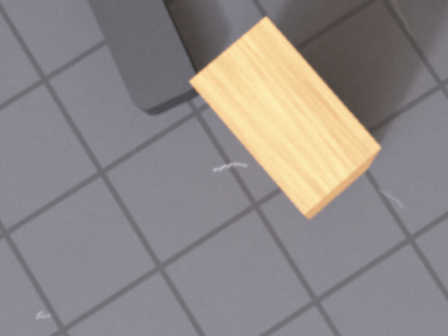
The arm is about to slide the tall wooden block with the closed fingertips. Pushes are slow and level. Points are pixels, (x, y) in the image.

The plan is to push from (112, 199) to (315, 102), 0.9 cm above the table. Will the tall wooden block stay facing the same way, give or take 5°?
No.
